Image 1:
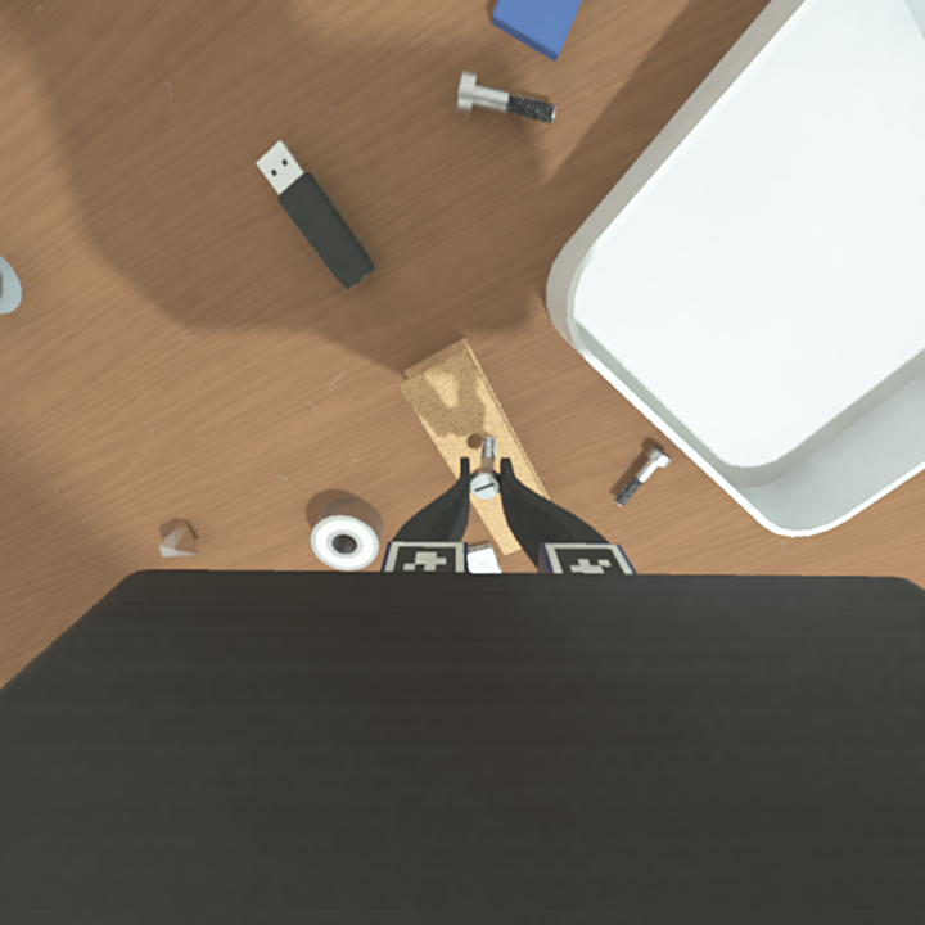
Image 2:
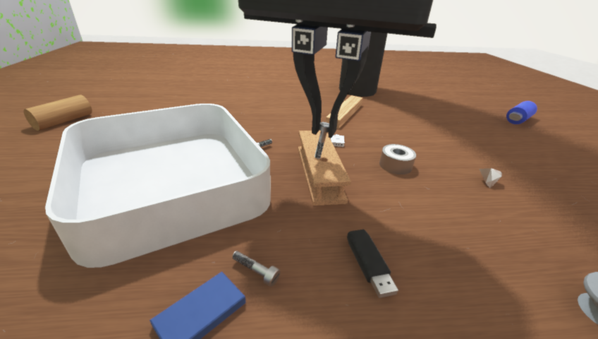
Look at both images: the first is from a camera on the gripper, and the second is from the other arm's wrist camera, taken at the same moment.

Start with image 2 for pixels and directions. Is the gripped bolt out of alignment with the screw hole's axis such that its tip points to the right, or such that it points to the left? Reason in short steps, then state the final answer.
Tip at (317, 157)
30 mm back along its center line: (325, 127)
If it were straight, that would be at (320, 127)
The difference has a component of 4.8 px to the right
At about 1.16 px/mm, that's 4.8 / 1.16 = 4.1 mm
Its tail end leans asin(4.1 / 30) = 8° that way, so its tip points to the left
Answer: Left
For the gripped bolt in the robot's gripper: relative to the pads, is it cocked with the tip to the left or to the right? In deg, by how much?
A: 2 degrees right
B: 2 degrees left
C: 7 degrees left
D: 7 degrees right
C
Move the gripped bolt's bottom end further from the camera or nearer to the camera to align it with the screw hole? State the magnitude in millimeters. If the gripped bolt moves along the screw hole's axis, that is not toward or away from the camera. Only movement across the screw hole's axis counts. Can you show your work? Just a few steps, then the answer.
Image 2: tip at (317, 157), screw hole at (323, 159)
Image 1: tip at (489, 442), screw hole at (474, 441)
Let g be the gap along the axis, d the offset away from image 2's camera, and s the offset to the right in image 2
s ≈ -6.2 mm
In image 2 it looks 1.2 mm out along the axis: 0.86 g + 0.51 d + 0.01 s = 1.2
In image 1 it looks 0.6 mm out along the axis: 0.41 g + 0.9 d + 0.15 s = 0.6
Solving: g = 0.6 mm, d = 1.4 mm
Answer: 1.4 mm nearer
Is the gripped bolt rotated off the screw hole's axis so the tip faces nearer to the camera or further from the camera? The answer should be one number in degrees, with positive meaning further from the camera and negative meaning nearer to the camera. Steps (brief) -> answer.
Tip at (317, 157)
30 mm back along its center line: (325, 127)
If it were straight, that would be at (320, 127)
The difference has a component of 0.9 px further from the camera
At about 0.48 px/mm, that's 0.9 / 0.48 = 1.9 mm
Its tail end leans asin(1.9 / 30) = 4° that way, so its tip points nearer to the camera
Answer: -4
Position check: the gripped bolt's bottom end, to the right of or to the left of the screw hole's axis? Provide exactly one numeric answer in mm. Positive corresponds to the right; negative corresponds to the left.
-6.2
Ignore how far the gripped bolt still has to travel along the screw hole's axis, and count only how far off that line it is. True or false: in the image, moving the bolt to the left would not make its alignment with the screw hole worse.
False
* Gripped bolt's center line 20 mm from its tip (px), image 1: (486, 468)
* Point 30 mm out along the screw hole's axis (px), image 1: (477, 476)
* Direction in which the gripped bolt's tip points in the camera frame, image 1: [0.11, -0.54, 0.84]
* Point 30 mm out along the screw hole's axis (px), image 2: (327, 129)
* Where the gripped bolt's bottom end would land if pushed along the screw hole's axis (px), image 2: (317, 157)
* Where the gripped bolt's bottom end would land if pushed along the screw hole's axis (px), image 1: (489, 441)
